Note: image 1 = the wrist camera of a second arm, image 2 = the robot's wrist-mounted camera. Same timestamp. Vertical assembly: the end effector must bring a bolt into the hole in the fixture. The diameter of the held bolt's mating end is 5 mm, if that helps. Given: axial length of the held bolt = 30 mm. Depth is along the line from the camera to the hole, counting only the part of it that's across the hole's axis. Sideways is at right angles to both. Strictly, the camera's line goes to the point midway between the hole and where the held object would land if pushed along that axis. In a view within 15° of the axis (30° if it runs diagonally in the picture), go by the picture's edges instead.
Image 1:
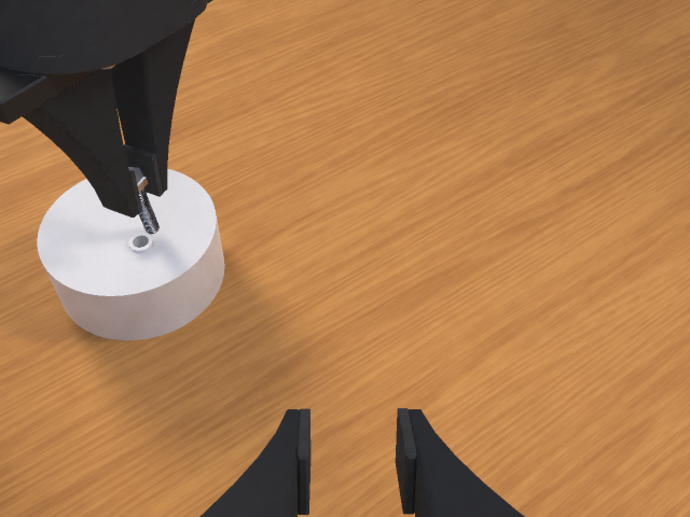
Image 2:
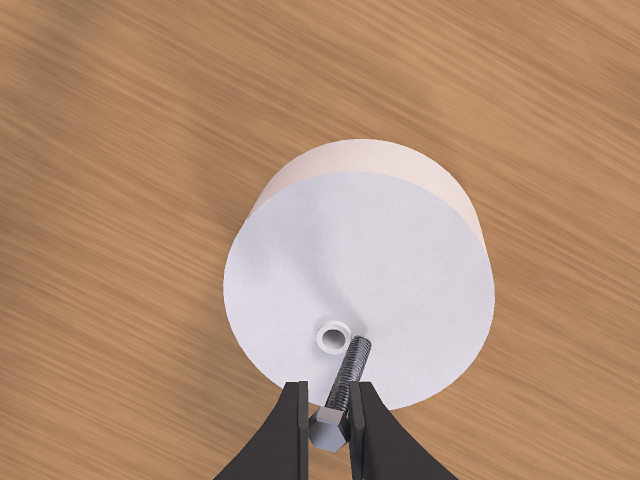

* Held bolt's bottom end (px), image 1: (152, 228)
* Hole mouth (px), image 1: (140, 241)
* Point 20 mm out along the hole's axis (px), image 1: (127, 199)
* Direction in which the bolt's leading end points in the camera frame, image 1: [-0.01, 0.49, 0.87]
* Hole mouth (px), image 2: (333, 339)
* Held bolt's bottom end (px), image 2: (361, 343)
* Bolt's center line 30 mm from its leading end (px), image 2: (326, 436)
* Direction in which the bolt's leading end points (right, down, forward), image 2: [0.27, -0.45, 0.85]
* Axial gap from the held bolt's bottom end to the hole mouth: 0.0006 m
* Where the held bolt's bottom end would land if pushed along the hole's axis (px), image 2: (361, 342)
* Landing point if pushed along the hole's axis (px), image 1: (152, 229)
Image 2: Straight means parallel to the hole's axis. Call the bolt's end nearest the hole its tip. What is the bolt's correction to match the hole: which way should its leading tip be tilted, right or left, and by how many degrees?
Left, 9 degrees
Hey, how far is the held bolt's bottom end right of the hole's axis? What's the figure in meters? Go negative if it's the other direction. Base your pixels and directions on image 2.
0.0063
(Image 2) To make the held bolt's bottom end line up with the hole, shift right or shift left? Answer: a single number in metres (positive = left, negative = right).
0.0063
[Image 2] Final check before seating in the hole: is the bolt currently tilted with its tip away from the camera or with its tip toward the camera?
It is tilted with its tip 6° toward the camera.
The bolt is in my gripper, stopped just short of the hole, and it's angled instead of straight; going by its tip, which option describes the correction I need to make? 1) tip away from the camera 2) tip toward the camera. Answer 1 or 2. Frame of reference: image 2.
1
